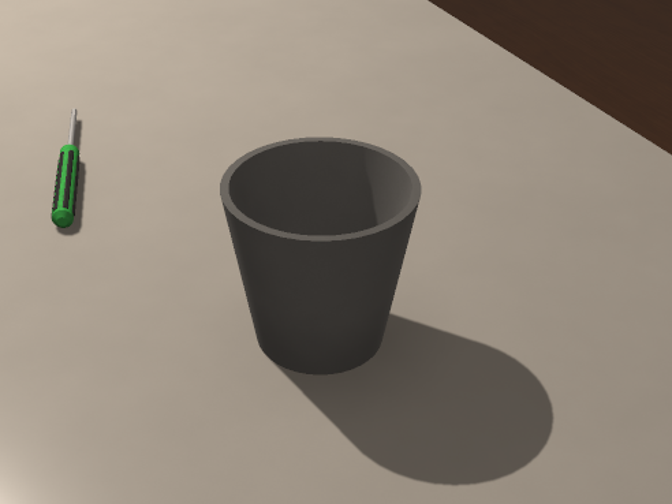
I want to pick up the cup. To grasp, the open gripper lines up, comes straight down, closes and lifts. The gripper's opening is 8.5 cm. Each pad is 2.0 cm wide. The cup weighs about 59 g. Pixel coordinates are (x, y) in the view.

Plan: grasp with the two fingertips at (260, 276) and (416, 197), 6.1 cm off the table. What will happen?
It's held firmly, and lifts cleanly.
